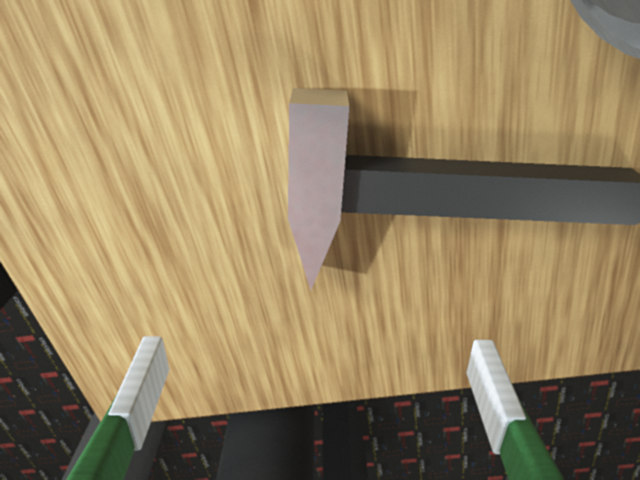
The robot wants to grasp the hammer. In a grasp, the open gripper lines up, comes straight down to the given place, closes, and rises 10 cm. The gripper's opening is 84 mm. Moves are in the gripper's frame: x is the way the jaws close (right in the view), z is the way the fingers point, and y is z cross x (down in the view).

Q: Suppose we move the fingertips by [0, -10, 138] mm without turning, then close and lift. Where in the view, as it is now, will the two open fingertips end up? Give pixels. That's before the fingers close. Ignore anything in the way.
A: [237, 143] and [401, 144]

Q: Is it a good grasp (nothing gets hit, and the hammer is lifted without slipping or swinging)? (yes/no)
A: yes

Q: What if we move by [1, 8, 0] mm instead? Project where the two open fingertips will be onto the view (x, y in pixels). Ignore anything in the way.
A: [174, 374] and [468, 377]

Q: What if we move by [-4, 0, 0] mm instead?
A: [153, 353] and [456, 356]
